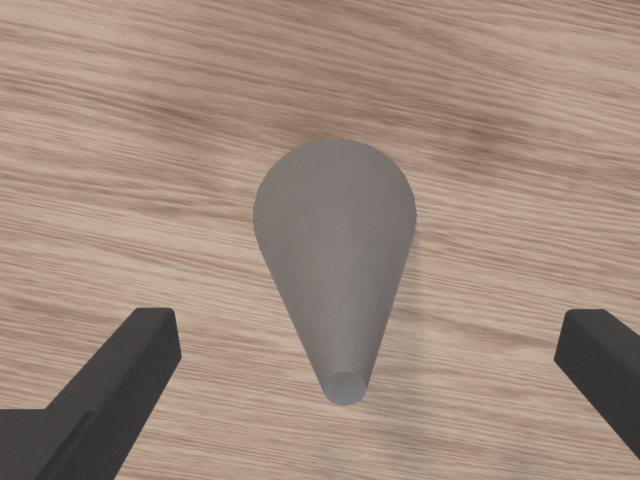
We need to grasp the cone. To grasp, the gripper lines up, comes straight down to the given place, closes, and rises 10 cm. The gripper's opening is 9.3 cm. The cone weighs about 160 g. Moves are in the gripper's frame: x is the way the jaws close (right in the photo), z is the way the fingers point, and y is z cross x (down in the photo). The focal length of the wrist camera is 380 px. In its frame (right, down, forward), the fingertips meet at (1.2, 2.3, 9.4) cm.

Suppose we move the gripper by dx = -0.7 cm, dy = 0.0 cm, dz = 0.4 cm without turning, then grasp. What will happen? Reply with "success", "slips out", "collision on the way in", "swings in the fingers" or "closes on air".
success
